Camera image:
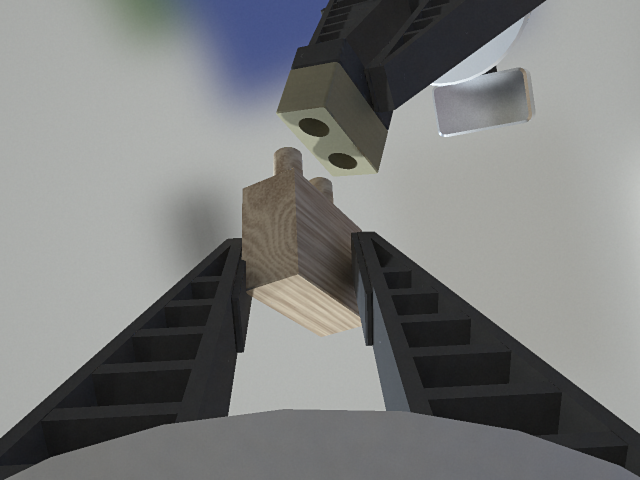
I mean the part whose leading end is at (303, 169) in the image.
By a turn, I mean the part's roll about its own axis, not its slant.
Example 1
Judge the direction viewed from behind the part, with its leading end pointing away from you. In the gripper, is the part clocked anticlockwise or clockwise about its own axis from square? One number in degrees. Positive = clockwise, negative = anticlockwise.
-30
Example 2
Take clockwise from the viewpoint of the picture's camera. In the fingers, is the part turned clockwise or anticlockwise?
anticlockwise
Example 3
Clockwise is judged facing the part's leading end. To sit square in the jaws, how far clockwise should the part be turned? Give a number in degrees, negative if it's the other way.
-30
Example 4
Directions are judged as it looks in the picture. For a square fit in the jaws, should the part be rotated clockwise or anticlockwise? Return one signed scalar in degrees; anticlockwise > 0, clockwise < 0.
-30
